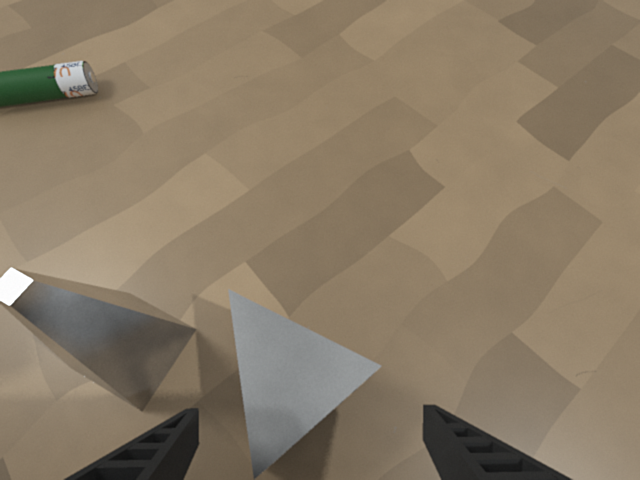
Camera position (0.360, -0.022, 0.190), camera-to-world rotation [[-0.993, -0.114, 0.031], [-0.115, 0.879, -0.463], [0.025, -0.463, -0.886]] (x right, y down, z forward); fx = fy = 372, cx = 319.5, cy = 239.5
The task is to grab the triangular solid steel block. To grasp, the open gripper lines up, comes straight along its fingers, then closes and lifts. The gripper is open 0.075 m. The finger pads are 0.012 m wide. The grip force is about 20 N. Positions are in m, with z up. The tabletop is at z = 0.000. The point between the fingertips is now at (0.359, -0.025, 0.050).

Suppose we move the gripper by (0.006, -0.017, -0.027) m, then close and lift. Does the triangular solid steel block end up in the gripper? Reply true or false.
true

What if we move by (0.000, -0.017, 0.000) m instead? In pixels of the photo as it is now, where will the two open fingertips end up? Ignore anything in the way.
(212, 371) and (422, 368)

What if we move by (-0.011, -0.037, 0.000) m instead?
(254, 320) and (450, 318)
